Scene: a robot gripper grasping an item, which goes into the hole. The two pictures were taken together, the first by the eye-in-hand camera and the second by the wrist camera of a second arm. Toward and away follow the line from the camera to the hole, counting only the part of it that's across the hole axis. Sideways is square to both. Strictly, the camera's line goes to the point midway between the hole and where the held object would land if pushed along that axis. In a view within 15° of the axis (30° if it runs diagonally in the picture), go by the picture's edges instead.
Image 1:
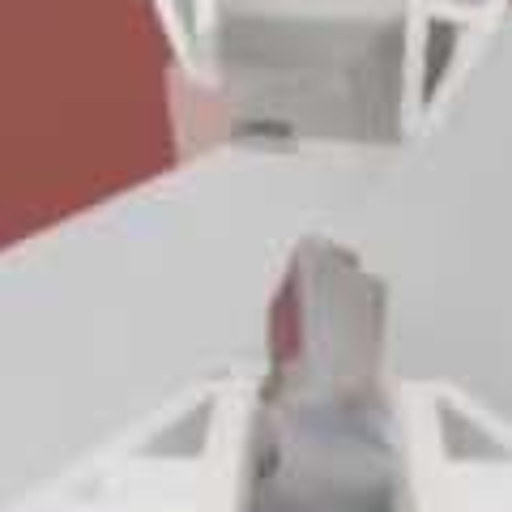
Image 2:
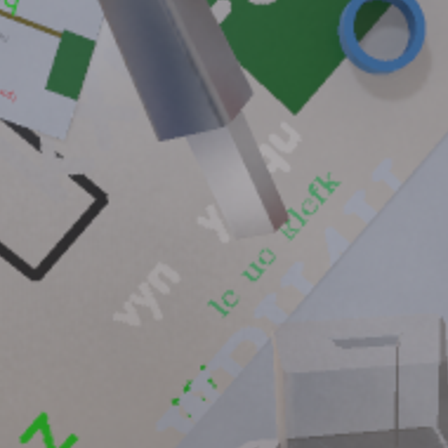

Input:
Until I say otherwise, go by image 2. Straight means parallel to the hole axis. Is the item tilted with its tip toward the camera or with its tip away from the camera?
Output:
It's tilted 14° with its tip away from the camera.
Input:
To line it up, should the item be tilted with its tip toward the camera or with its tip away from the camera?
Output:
Tilt it 14° with its tip toward the camera.
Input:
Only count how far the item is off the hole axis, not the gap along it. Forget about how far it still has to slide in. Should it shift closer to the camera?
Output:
Yes
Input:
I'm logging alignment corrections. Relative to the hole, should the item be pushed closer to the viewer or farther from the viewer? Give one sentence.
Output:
It should be pushed closer to the viewer.
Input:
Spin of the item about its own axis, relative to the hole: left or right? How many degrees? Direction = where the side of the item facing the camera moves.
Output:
29° left
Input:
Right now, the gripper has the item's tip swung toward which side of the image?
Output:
Right
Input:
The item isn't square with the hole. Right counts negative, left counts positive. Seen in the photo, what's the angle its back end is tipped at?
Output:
20°
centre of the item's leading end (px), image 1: (327, 253)
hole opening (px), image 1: (262, 138)
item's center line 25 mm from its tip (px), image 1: (326, 340)
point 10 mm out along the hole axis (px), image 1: (226, 177)
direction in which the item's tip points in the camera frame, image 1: [0.01, -0.28, 0.96]
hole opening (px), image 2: (367, 340)
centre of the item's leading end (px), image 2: (259, 229)
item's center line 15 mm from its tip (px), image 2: (207, 119)
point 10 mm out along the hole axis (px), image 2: (367, 262)
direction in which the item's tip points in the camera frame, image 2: [0.33, 0.77, 0.55]
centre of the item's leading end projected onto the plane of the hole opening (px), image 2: (264, 329)
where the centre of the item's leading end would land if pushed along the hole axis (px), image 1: (368, 197)
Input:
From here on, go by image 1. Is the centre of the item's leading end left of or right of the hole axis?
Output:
right
